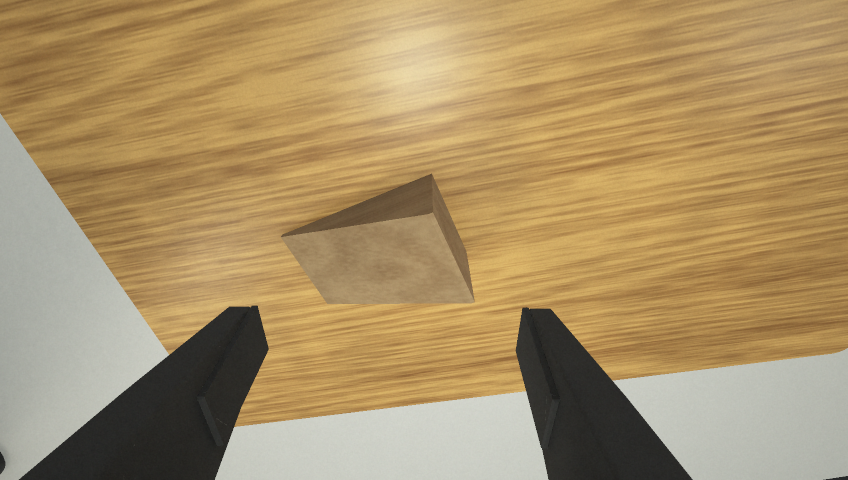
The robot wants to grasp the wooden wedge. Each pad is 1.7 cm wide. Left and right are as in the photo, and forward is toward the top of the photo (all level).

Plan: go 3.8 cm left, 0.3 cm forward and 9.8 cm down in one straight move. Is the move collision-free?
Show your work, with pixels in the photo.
Path of the gripper's tip: (391, 328) to (330, 189)
Height above the table: 10.4 cm to 0.6 cm
After 6.4 cm, a finger hits the wooden wedge at (436, 230).
Answer: No.
